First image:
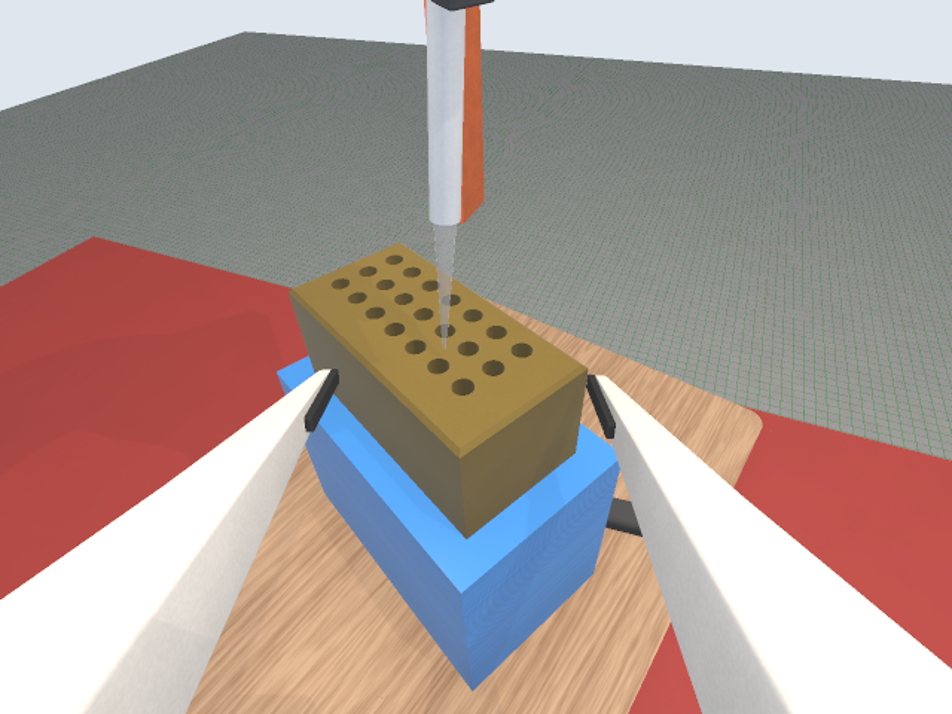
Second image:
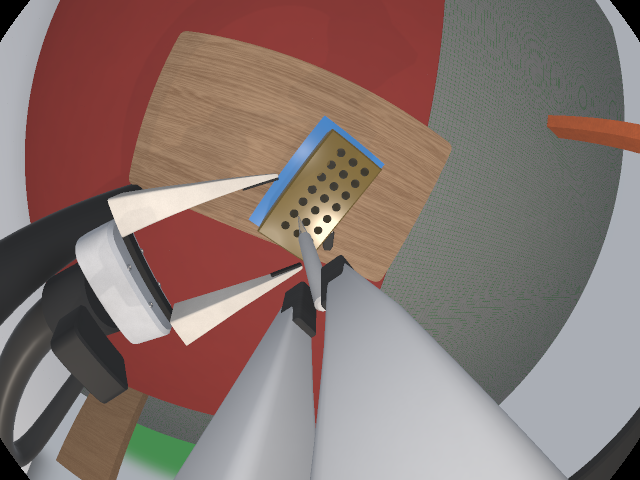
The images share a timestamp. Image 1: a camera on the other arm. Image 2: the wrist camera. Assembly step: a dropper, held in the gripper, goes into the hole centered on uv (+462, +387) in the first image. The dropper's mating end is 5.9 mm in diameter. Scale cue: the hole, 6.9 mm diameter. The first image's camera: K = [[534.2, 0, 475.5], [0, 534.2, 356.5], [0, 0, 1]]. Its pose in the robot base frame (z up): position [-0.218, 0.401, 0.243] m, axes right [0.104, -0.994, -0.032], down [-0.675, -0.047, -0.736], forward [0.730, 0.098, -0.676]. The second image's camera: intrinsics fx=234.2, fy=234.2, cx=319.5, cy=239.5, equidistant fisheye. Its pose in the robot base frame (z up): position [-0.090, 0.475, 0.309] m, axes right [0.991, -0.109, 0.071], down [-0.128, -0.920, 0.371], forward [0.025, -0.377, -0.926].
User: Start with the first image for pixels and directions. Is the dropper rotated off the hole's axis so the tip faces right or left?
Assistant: left

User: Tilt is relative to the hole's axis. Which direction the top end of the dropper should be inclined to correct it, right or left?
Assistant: It should be inclined to the left.

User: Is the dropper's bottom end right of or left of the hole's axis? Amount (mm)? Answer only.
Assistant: left, 4.5 mm

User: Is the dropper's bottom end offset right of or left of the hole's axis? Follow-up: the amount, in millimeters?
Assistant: left, 4.5 mm

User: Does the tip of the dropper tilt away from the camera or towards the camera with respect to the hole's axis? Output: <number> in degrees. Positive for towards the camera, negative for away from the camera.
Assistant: 5.1

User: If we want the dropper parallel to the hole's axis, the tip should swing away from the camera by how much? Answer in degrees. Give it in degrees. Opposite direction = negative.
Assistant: 5.1

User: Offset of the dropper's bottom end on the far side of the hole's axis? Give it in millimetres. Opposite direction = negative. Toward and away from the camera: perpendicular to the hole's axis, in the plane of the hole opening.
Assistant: 12.5

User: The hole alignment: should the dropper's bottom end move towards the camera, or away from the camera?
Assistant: towards
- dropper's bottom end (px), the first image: [444, 347]
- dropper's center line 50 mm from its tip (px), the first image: [445, 181]
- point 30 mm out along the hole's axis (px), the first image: [457, 303]
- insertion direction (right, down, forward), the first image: [0.03, 0.74, 0.68]
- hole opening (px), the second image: [285, 225]
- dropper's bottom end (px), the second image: [298, 216]
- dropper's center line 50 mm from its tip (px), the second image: [306, 245]
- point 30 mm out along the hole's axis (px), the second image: [282, 239]
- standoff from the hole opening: 4.5 mm
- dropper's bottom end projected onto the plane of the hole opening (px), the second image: [298, 215]
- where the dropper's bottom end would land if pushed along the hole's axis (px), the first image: [445, 359]

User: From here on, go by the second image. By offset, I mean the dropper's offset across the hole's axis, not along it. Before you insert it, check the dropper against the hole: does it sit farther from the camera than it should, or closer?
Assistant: Closer

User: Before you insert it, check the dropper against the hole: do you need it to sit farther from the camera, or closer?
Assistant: Farther
